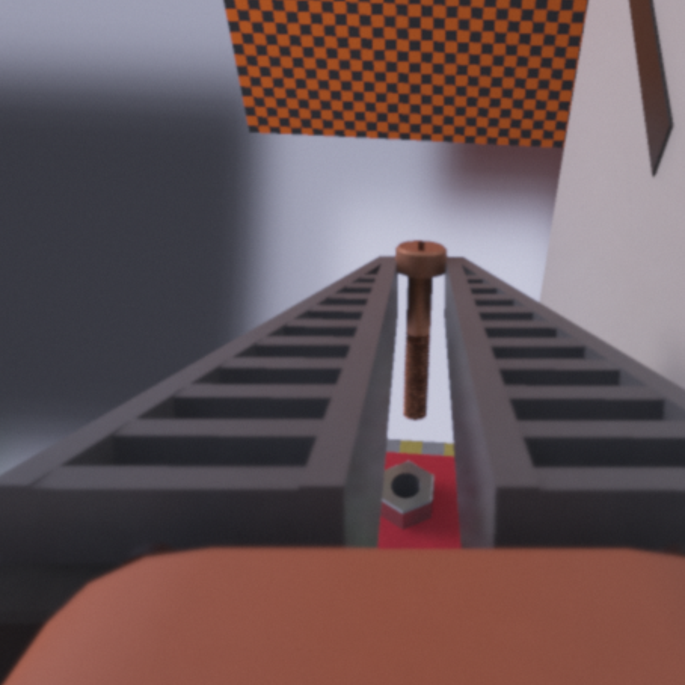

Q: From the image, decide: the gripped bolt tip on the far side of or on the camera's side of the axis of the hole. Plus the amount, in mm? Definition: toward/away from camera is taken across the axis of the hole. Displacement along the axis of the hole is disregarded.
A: Far side, 13.3 mm

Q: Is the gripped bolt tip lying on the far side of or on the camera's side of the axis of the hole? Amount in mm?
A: Far side, 13.3 mm

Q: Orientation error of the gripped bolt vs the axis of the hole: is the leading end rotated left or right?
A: Left

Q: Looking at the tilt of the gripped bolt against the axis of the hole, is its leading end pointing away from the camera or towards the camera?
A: Towards

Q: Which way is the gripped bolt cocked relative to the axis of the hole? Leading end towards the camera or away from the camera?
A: Towards

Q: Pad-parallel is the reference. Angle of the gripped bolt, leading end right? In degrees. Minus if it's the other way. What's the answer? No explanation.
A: -2

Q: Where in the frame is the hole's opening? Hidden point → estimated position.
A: (405, 485)

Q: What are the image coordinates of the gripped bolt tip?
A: (414, 415)

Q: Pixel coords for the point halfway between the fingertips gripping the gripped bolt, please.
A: (421, 286)

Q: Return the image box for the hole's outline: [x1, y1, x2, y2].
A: [390, 472, 420, 498]

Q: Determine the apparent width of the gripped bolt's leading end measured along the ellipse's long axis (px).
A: 24 px

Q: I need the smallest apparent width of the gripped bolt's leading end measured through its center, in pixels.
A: 12 px

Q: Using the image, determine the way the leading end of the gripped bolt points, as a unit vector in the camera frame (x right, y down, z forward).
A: [-0.04, 0.95, 0.32]

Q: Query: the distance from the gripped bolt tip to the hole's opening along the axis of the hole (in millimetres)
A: 9.3 mm

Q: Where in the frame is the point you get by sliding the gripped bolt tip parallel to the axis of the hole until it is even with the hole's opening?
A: (414, 439)

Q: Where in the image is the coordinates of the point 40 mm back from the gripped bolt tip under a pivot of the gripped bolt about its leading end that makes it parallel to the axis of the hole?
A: (414, 287)

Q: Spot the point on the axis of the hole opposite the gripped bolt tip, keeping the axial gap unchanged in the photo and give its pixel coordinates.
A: (405, 461)
